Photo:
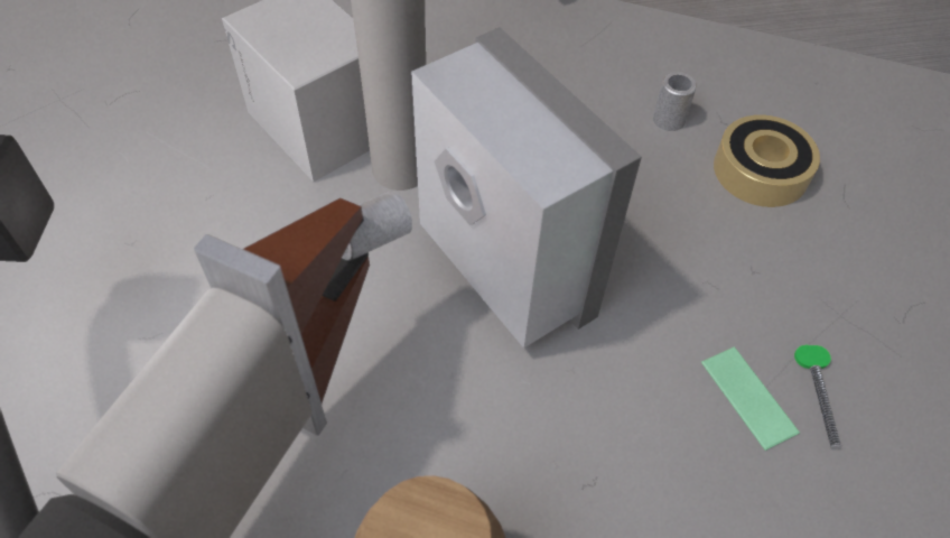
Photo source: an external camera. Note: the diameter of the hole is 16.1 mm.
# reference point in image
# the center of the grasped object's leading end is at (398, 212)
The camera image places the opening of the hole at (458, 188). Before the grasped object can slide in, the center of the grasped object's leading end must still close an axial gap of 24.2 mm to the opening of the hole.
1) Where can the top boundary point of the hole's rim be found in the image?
(447, 167)
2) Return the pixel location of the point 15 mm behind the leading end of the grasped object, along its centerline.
(361, 229)
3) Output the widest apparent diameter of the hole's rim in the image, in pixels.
46 px
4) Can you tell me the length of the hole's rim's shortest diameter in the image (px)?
17 px
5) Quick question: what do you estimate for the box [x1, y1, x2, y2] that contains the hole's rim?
[445, 167, 470, 208]
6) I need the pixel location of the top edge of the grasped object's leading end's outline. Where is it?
(389, 191)
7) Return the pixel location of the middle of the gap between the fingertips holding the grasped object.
(356, 231)
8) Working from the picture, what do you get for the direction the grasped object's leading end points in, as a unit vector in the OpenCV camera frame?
[0.78, -0.39, 0.49]
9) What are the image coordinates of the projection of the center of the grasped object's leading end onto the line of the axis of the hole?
(399, 217)
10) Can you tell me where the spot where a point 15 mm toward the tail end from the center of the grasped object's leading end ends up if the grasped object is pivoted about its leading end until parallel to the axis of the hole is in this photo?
(360, 232)
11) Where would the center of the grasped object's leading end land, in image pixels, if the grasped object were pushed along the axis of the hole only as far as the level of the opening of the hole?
(457, 182)
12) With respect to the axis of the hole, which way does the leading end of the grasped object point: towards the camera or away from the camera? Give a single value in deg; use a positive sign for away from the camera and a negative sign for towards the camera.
9
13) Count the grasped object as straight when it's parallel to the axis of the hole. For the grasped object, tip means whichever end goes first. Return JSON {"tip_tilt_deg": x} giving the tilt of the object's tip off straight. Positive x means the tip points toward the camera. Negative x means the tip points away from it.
{"tip_tilt_deg": -9}
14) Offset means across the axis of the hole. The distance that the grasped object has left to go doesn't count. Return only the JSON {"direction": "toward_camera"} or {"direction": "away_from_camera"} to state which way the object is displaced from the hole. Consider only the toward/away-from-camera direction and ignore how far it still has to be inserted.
{"direction": "toward_camera"}
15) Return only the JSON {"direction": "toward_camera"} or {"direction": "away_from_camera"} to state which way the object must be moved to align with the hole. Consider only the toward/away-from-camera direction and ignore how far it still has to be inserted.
{"direction": "away_from_camera"}
